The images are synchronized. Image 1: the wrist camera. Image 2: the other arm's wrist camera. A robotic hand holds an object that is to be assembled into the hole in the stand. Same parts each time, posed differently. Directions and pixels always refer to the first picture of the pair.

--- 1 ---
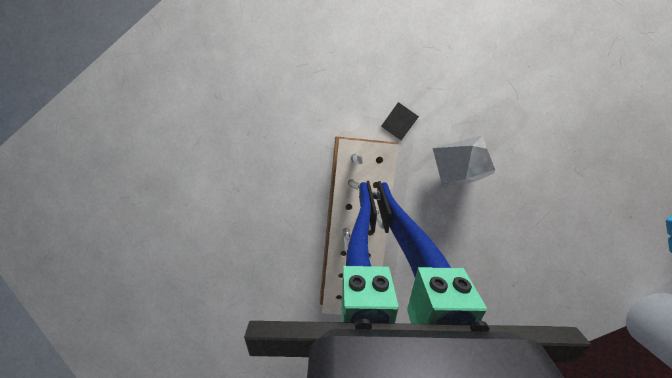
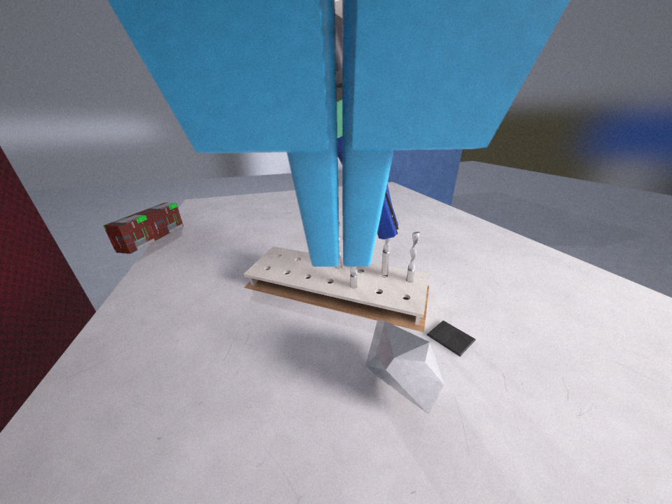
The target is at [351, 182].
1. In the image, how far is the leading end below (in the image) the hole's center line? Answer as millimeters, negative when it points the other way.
-0.1
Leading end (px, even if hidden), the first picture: [351, 183]
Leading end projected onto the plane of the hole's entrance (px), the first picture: [351, 182]

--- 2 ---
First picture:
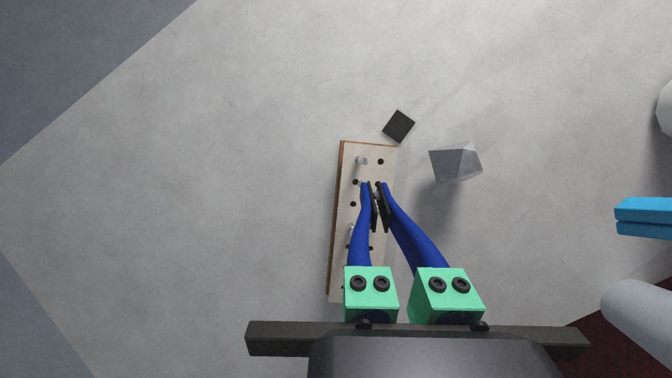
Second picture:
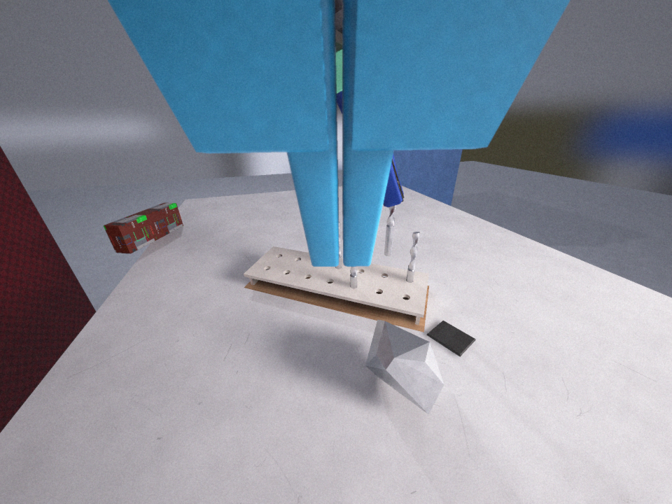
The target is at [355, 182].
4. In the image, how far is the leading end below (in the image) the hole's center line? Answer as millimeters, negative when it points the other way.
-1.5
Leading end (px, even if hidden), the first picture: [360, 183]
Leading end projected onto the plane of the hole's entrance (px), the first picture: [357, 180]

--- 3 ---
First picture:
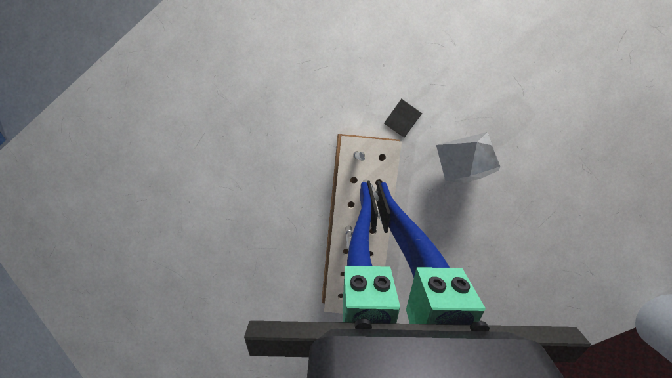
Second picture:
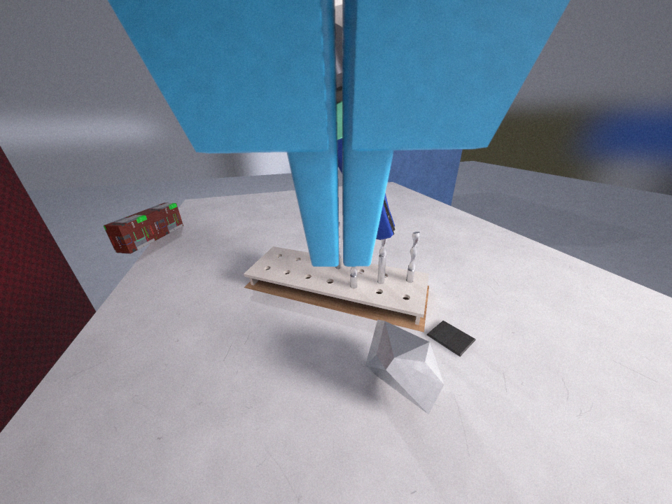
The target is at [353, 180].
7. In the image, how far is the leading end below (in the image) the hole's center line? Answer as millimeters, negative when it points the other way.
2.1
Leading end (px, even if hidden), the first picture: [365, 182]
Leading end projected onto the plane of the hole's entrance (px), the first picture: [365, 182]

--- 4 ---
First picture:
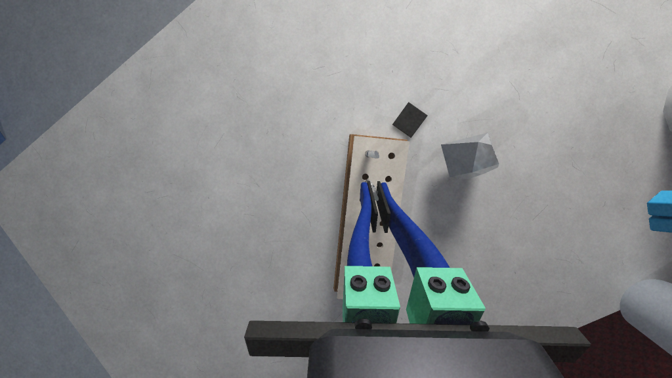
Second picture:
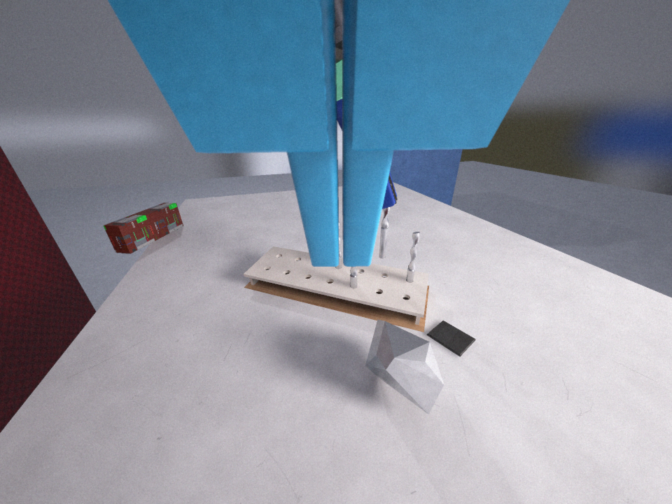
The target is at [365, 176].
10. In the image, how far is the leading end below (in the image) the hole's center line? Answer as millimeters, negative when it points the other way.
2.8
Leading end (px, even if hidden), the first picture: [368, 182]
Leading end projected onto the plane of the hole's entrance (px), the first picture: [365, 179]
